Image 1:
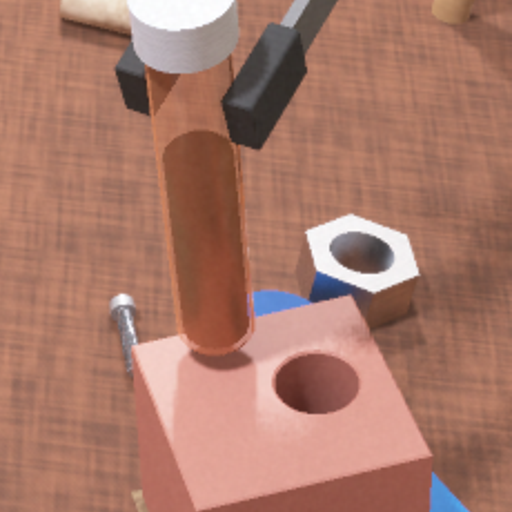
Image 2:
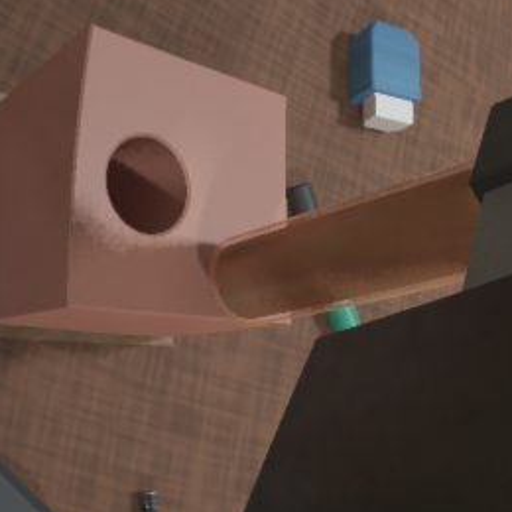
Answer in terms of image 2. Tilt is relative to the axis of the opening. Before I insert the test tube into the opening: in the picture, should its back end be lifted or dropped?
Dropped
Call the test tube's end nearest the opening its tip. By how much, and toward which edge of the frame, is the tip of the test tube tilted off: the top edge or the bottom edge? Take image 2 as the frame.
2° toward the bottom edge
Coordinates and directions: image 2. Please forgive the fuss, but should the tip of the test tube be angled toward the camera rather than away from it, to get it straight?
No
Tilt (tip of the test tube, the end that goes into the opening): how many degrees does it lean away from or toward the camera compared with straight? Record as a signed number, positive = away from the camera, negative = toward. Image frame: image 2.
-4°
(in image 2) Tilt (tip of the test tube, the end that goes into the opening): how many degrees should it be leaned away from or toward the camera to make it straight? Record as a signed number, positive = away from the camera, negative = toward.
4°
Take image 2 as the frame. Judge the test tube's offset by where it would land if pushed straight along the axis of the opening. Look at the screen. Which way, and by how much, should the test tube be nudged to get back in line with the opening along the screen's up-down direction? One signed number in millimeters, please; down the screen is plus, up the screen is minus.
-26.0 mm
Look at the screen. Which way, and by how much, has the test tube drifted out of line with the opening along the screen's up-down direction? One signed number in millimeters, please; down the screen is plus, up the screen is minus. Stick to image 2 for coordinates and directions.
+26.0 mm
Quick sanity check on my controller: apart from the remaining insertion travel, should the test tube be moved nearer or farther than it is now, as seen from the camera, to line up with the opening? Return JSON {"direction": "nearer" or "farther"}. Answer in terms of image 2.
{"direction": "nearer"}
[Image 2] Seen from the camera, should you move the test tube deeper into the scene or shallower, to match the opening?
Shallower
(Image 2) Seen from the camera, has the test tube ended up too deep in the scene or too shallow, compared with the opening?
Too deep
